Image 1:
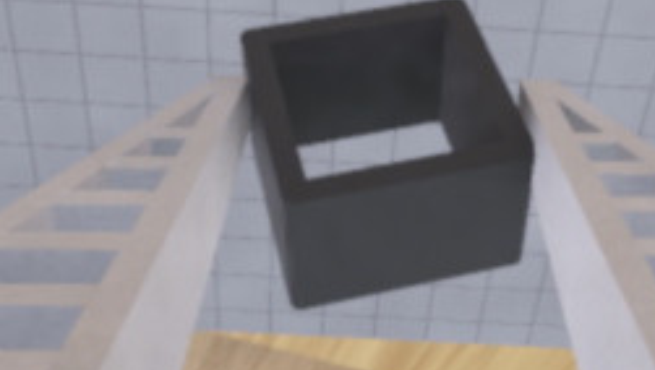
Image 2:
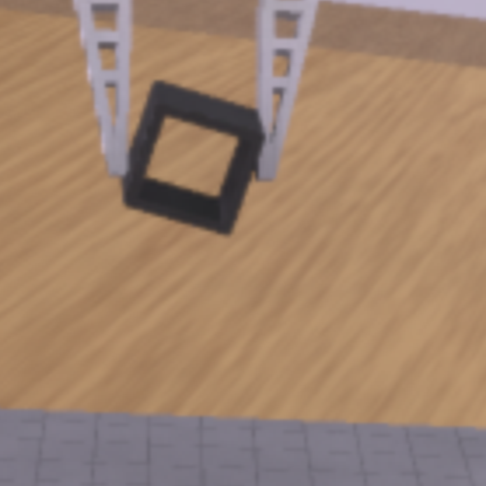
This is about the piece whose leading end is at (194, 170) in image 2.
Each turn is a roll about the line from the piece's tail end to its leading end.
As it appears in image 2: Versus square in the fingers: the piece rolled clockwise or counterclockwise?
clockwise

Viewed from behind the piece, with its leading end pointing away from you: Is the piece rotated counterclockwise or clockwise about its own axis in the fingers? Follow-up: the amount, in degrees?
15 degrees counterclockwise

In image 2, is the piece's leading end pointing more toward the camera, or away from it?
toward

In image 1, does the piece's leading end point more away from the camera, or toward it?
away

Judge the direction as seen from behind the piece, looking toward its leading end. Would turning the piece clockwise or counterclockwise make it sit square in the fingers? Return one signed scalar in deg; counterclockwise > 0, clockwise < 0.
-15
